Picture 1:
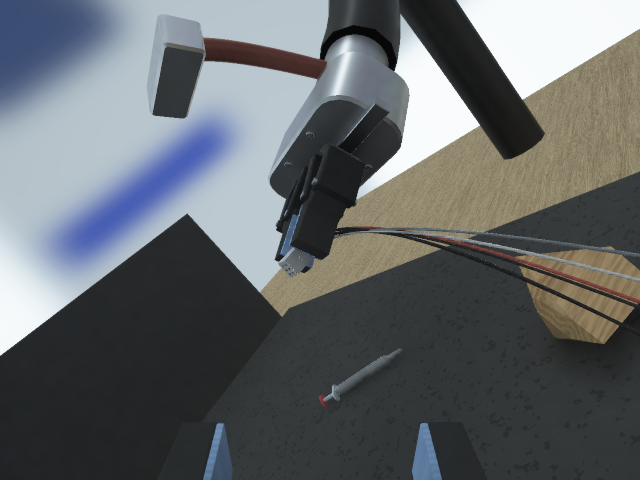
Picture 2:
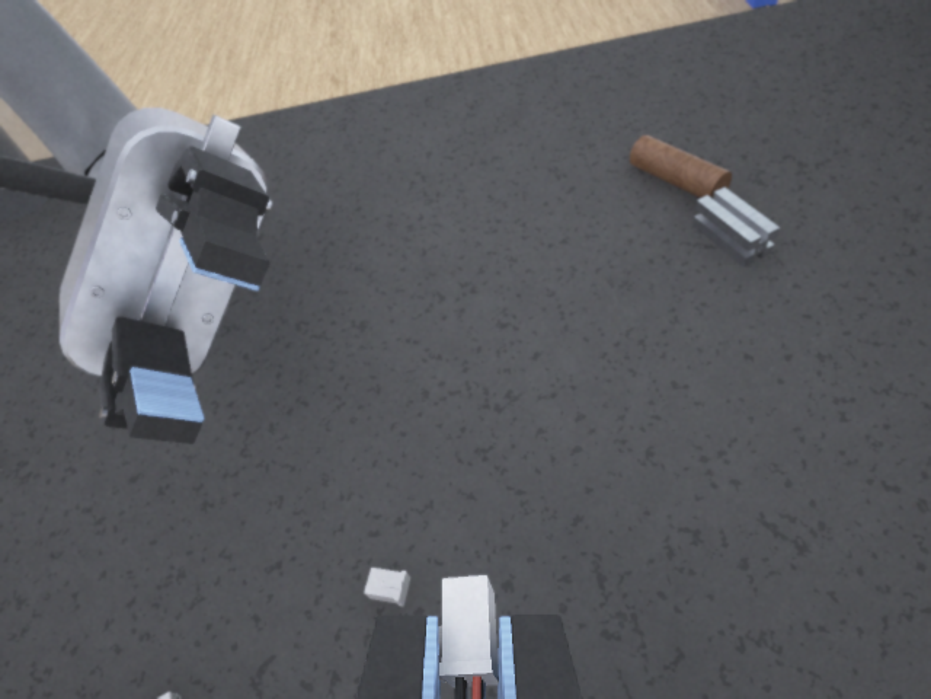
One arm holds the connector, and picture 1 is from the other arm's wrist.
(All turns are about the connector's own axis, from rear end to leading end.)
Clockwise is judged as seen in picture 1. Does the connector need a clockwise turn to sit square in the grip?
No
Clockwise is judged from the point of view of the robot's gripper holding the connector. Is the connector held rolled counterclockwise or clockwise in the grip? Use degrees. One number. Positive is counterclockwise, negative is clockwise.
+9
